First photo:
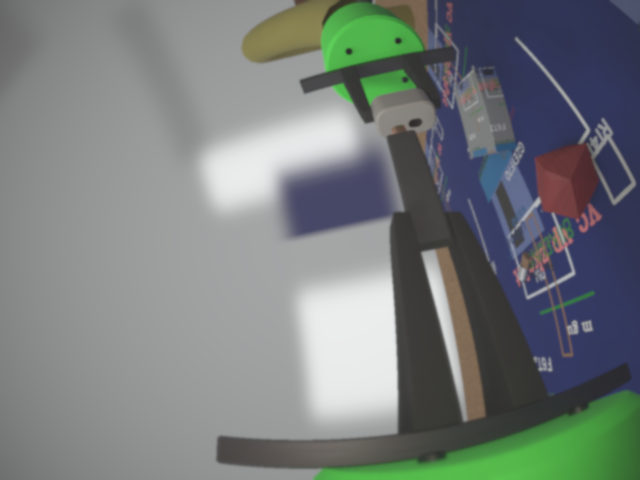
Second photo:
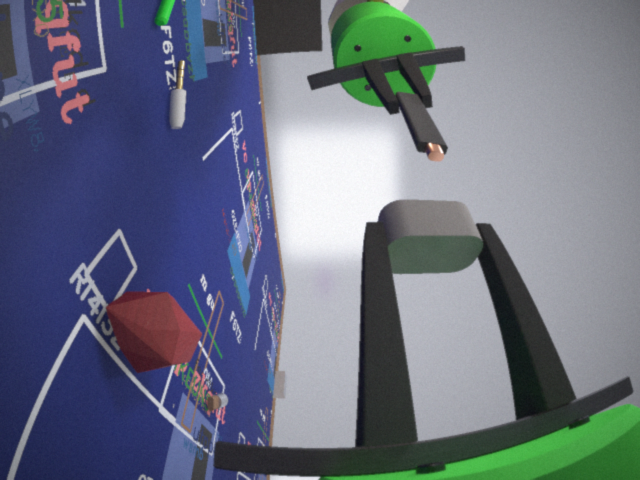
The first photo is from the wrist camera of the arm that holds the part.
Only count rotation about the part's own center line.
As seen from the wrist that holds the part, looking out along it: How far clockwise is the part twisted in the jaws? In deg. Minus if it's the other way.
-19.4
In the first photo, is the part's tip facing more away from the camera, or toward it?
away
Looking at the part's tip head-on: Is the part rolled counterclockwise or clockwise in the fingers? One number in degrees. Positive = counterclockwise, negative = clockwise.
-19.4
